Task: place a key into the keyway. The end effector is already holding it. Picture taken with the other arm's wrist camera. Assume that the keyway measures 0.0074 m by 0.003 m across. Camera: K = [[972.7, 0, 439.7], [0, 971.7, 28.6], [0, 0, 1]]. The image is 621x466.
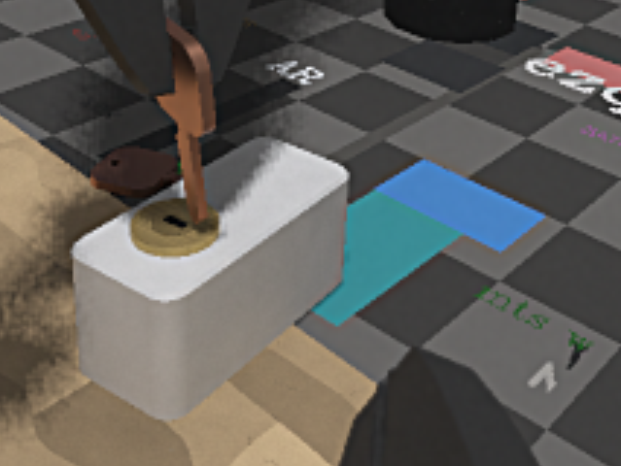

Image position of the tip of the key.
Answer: (198, 220)
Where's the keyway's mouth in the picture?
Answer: (175, 222)
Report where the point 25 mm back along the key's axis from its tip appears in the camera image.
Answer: (188, 145)
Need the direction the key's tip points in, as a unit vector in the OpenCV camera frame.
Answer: [-0.02, 0.87, 0.49]
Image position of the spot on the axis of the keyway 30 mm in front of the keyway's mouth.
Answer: (174, 126)
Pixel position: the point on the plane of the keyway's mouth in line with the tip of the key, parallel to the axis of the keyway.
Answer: (198, 231)
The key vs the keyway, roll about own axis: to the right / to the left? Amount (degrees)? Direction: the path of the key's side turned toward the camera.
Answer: Can't tell exactly from this view: probably between 51° left and 4° left. I'd look again from closer, or from another side.
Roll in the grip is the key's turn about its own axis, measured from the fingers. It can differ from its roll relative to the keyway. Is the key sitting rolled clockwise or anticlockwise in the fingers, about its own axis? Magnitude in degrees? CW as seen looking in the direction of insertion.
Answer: Hard to tell from this view: probably between 18° clockwise and 29° anticlockwise. I'd look again from closer, or from another side.
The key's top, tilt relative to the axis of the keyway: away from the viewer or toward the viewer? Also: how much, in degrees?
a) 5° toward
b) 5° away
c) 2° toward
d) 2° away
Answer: a
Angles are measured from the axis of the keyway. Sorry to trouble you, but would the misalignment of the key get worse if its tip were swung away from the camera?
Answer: Yes
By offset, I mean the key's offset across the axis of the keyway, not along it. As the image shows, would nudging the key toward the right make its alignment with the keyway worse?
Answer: Yes
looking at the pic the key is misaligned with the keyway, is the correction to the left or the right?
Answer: to the left
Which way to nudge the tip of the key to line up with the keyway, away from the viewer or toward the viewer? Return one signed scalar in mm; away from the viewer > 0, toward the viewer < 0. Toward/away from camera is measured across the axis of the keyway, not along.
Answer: 4.9
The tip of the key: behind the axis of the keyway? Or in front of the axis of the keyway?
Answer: in front
